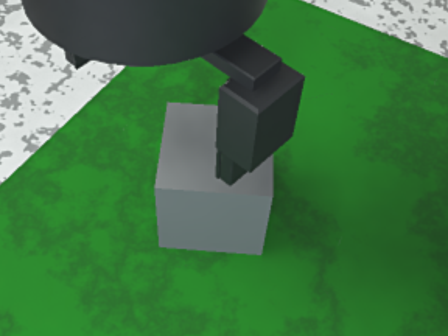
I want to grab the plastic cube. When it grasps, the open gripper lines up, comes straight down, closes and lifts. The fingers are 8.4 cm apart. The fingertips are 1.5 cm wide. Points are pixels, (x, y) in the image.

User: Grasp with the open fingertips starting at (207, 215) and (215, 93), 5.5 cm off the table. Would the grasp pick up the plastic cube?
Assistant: Yes
